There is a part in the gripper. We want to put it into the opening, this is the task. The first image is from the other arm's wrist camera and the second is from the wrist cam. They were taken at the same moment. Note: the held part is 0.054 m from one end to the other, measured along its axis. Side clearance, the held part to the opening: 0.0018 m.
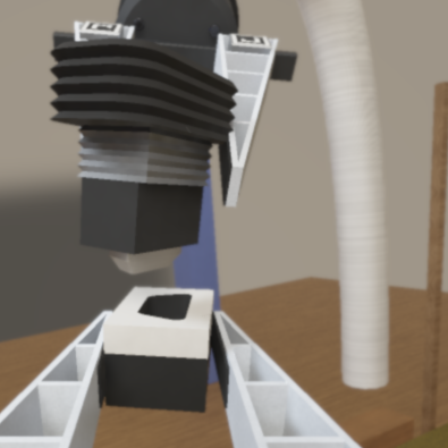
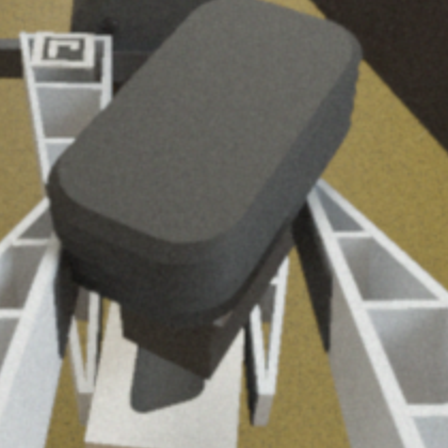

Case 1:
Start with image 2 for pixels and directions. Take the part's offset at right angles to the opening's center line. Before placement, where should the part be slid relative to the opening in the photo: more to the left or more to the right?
It should be slid more to the left.
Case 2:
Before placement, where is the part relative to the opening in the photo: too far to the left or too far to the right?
It's too far to the right.
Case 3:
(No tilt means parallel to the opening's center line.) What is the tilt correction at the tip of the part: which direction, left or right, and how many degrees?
Left, 4°
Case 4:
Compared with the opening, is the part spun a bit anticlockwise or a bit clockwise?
clockwise
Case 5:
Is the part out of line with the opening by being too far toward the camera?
No
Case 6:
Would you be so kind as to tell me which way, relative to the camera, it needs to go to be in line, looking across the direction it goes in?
Toward the camera
